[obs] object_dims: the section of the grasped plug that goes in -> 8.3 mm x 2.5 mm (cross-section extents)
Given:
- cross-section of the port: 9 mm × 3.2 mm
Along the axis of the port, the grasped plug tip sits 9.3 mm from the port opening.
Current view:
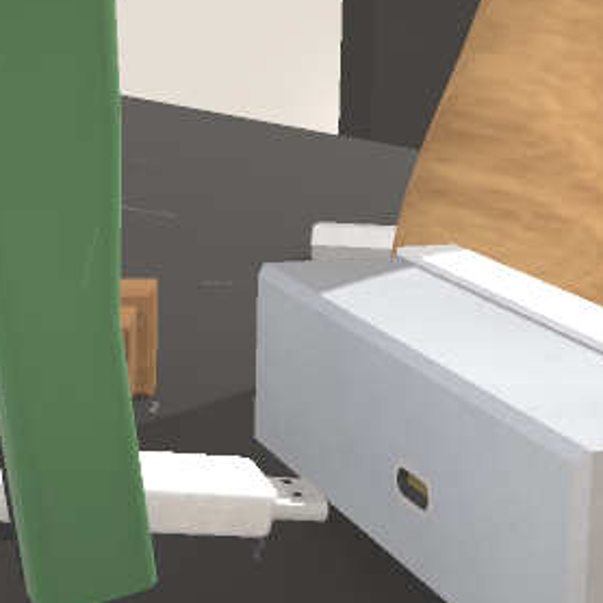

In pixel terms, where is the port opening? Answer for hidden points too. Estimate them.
(412, 488)
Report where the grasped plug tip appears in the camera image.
(316, 499)
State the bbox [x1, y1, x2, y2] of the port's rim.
[397, 467, 428, 510]
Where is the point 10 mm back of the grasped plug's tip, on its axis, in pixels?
(233, 495)
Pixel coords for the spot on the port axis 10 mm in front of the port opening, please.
(329, 498)
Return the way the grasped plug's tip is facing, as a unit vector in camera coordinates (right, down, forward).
[0.86, 0.14, 0.49]
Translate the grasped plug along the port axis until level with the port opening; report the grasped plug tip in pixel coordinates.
(392, 490)
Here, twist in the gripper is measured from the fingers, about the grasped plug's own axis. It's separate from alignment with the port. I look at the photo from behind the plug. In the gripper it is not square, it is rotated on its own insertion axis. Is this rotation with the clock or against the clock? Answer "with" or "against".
with
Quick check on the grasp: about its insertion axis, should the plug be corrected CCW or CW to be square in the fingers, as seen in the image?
CCW
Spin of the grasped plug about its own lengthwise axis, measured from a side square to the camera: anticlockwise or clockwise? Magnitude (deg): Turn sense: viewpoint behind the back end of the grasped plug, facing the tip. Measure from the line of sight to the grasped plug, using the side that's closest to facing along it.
clockwise, 21.7°
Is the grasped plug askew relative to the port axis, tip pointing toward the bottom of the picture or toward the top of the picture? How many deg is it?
down, 9.1°
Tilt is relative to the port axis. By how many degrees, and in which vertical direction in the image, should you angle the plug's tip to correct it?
9.1° up
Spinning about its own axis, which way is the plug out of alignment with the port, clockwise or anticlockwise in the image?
It's out clockwise.
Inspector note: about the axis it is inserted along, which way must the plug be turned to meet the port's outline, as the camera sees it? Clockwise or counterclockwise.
counterclockwise
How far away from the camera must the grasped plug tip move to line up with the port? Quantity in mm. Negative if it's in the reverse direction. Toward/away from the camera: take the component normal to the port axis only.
-6.1
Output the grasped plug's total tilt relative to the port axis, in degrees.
9.7°
